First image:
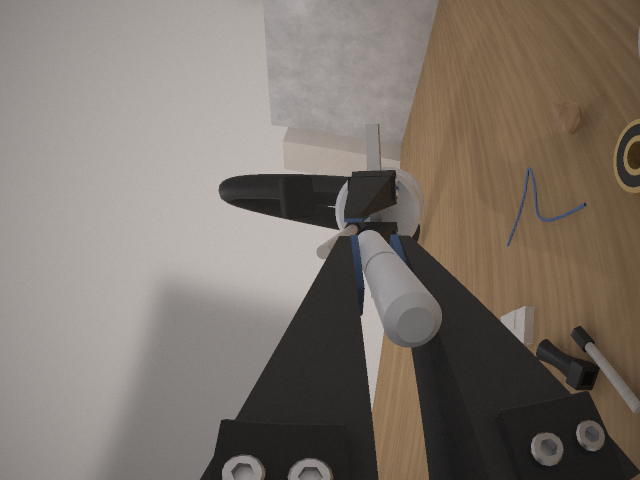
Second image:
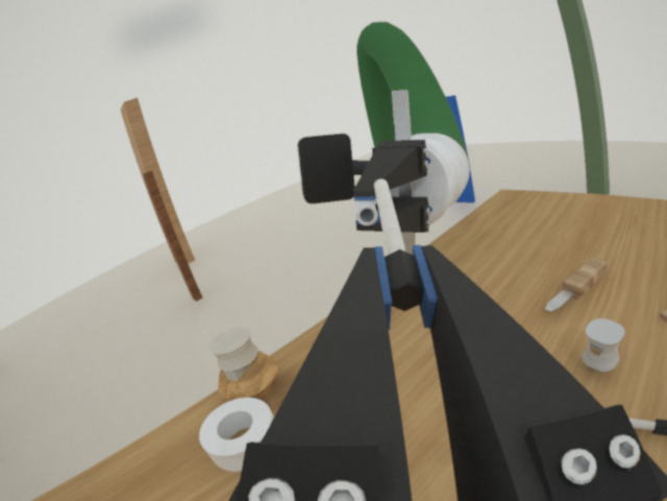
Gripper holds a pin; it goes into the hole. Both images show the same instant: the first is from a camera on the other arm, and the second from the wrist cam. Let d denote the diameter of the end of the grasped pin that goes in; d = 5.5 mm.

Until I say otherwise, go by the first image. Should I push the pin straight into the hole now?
Not yet. Swing the pin's back end 15° left, pivoting on its tip. Move the pin 1.5 cm right and 0.6 cm up in the image. Then push it straight in.
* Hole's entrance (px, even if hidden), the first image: [369, 244]
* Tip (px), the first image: [323, 252]
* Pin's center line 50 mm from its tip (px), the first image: [350, 231]
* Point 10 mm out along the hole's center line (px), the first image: [366, 239]
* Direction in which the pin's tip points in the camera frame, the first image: [-0.29, 0.18, -0.94]
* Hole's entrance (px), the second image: [367, 215]
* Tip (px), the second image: [380, 185]
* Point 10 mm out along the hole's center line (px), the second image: [368, 220]
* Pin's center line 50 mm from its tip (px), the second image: [396, 252]
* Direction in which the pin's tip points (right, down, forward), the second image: [0.02, -0.54, 0.84]
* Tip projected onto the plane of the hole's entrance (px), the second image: [377, 181]
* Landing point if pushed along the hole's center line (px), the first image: [322, 262]
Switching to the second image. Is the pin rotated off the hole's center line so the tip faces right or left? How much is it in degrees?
Left, 1°
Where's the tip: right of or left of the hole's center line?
Right
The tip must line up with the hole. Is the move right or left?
Left
